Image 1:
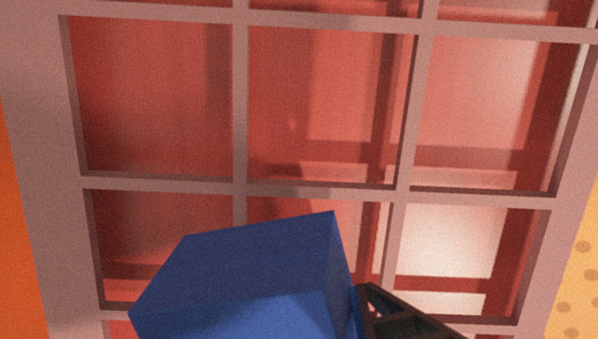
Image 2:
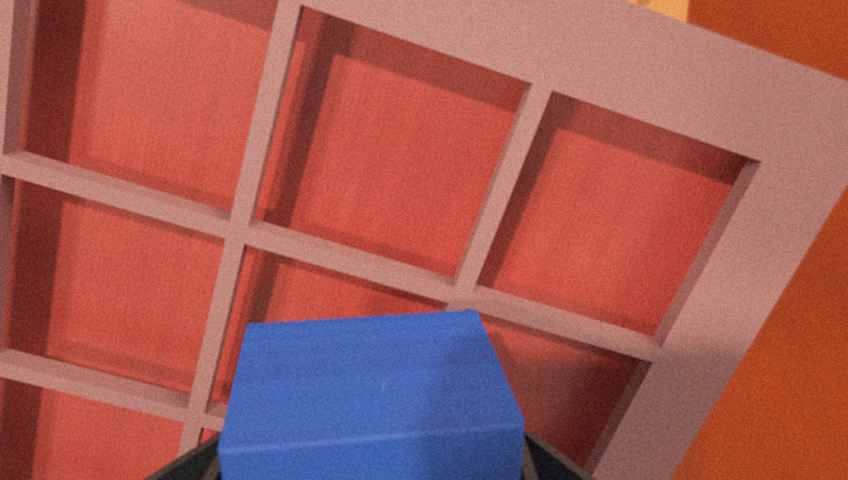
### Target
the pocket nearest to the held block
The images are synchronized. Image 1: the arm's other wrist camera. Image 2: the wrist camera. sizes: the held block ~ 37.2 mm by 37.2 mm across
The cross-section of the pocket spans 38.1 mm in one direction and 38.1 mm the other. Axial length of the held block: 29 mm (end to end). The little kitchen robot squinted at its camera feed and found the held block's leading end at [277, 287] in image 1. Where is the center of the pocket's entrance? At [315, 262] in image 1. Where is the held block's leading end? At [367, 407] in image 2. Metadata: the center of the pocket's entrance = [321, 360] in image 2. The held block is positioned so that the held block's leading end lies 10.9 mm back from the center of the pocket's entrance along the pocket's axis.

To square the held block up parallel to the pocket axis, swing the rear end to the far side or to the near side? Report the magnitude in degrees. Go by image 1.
0 degrees
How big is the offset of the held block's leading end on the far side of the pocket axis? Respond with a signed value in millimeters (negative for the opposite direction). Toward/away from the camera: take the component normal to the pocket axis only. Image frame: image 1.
-0.1
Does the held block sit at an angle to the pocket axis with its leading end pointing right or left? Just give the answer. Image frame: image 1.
right
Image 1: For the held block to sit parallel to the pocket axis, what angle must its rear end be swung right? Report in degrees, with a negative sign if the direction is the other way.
+8
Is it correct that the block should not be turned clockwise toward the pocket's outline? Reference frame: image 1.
No
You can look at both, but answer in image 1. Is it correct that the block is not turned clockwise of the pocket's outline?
Yes
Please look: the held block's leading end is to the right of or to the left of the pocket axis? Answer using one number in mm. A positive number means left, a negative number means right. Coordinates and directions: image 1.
+9.8
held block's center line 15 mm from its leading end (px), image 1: [265, 330]
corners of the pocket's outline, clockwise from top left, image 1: [246, 195], [394, 202], [376, 320], [245, 315]
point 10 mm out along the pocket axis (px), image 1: [317, 284]
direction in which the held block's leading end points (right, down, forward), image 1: [0.13, -0.37, 0.92]
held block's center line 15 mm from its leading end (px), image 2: [373, 470]
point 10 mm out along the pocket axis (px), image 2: [313, 392]
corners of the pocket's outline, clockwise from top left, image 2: [244, 243], [448, 303], [388, 460], [204, 413]
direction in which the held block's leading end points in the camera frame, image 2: [-0.14, -0.40, 0.91]
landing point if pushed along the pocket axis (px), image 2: [372, 371]
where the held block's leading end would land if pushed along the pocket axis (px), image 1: [279, 262]
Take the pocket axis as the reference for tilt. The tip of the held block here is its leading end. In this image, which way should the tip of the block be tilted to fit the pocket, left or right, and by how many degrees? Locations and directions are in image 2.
Right, 8 degrees
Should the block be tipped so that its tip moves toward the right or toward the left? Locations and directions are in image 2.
Its tip should move toward the right.
